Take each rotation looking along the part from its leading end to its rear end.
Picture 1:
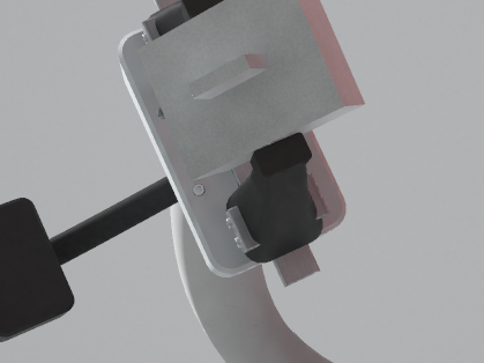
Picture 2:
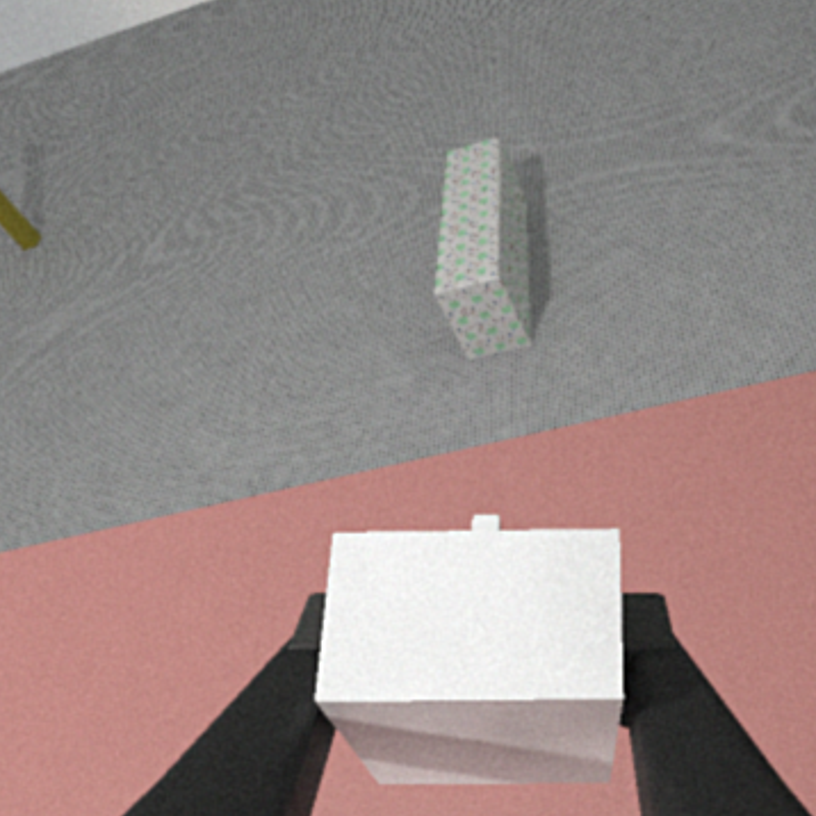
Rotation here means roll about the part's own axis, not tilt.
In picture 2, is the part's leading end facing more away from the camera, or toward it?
away
